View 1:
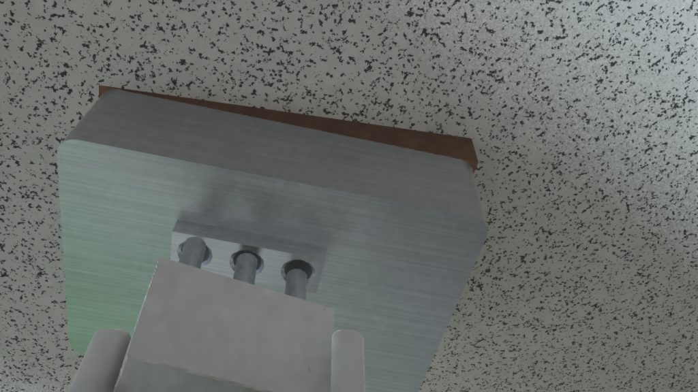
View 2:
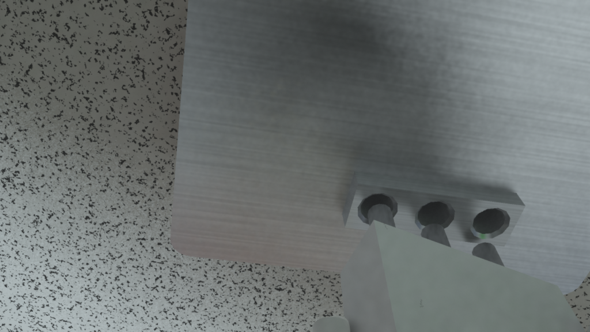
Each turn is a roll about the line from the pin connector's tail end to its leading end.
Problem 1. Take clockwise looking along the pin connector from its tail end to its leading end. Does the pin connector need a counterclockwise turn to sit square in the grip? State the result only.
Yes
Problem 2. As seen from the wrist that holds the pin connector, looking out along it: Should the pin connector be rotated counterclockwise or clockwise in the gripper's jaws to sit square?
Counterclockwise
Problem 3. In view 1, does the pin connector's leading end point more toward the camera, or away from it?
Away
